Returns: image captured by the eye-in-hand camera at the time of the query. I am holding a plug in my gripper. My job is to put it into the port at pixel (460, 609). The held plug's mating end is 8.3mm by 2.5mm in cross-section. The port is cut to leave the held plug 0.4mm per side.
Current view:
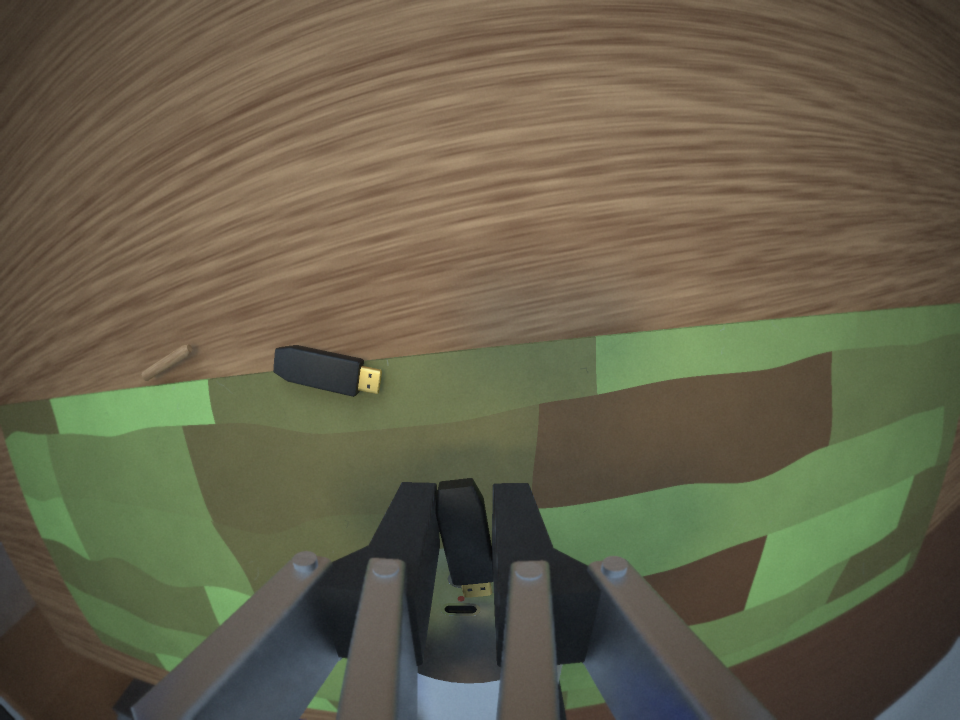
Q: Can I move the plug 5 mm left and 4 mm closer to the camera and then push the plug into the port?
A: No. Tilt the plug's tail end 8° right, pivoting on its leading end. Then make that move, and push it straight in.
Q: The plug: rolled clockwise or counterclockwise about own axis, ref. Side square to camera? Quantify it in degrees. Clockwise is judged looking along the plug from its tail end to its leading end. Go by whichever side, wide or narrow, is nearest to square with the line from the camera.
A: 8° clockwise
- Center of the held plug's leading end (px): (478, 594)
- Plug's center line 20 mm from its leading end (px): (467, 541)
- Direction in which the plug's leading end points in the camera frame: [0.14, 0.97, 0.20]
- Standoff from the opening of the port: 2 mm
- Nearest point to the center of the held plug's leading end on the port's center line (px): (460, 604)
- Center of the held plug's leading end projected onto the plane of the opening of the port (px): (478, 599)
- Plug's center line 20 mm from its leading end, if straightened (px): (477, 540)
